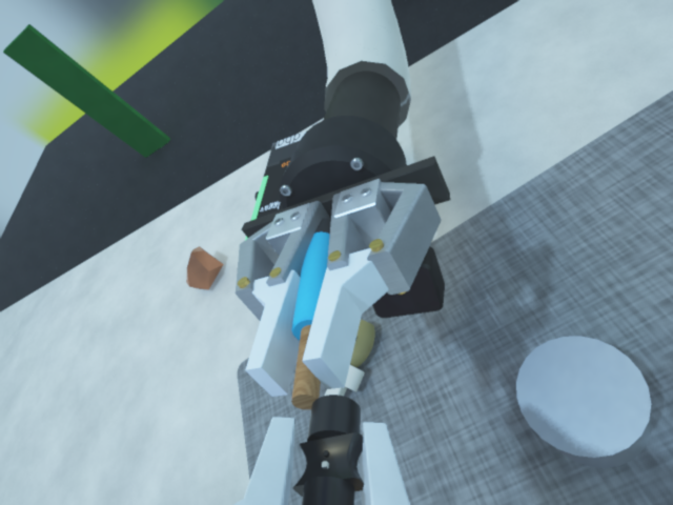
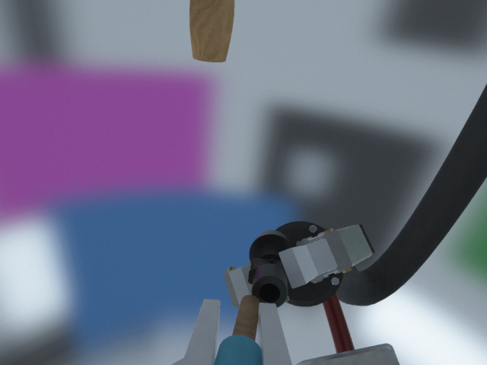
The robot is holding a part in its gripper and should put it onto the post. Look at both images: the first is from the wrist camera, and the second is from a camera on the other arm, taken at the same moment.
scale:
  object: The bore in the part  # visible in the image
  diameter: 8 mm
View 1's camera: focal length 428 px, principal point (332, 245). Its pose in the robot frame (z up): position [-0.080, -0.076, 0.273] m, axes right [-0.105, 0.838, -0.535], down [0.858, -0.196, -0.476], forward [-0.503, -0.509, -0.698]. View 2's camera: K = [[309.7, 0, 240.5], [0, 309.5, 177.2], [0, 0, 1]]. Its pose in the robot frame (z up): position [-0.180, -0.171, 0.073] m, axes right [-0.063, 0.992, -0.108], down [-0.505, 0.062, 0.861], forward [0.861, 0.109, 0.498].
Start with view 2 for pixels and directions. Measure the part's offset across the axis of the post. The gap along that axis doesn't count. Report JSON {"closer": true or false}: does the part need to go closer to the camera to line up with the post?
{"closer": false}

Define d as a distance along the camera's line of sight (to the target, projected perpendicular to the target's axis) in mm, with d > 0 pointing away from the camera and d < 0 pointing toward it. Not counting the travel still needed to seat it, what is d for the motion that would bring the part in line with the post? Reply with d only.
5.9

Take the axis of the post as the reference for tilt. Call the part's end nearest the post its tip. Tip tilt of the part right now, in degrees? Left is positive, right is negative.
-1.7°

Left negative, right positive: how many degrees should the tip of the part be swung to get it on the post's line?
-1.7°

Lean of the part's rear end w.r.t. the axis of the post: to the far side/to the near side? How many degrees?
Far side, 1.3°

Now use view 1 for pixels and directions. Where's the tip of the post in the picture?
(305, 402)

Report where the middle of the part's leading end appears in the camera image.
(336, 408)

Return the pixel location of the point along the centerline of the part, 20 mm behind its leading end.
(329, 483)

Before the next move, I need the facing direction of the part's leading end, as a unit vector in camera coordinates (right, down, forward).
[0.08, -0.61, 0.79]

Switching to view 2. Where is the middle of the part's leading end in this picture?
(269, 293)

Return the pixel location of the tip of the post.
(250, 303)

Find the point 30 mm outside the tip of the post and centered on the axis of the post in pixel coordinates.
(257, 265)

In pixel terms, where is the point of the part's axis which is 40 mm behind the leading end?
(271, 248)

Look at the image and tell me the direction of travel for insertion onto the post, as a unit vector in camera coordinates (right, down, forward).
[-0.15, 0.21, -0.97]

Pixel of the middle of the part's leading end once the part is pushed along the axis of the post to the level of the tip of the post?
(269, 293)

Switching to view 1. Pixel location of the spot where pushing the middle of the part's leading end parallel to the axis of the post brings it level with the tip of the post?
(336, 407)

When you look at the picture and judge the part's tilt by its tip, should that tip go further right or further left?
The tip should go further left.

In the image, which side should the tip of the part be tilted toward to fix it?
Left
